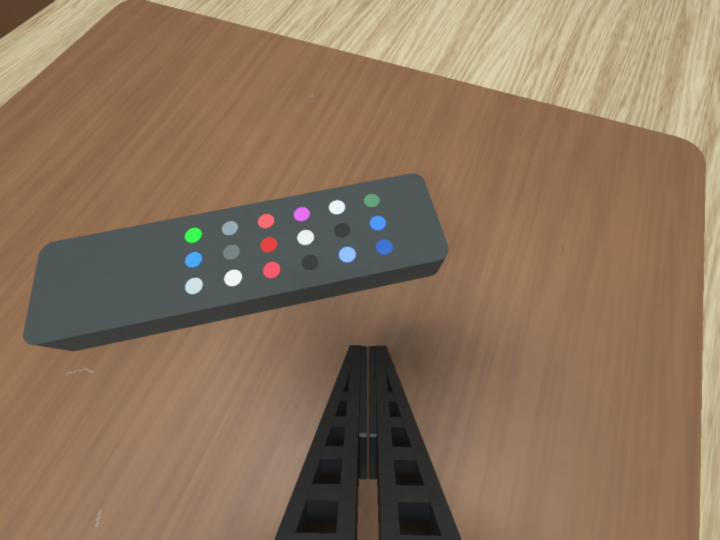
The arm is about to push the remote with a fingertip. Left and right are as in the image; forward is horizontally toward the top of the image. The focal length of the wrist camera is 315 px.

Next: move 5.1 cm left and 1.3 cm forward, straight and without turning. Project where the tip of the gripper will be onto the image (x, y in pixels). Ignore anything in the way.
[242, 330]

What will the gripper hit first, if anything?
Nothing
